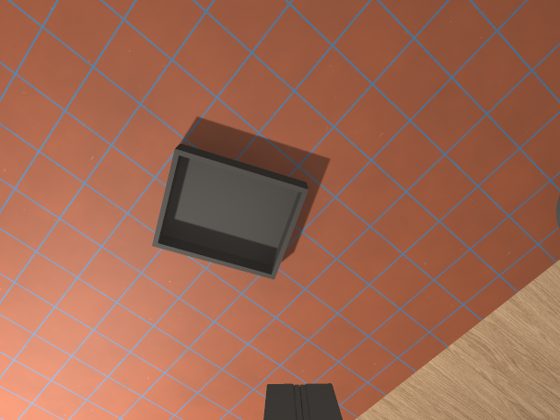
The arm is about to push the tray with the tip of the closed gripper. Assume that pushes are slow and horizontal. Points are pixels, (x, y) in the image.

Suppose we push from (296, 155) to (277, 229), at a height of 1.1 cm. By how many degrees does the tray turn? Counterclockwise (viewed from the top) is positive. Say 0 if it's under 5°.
-34
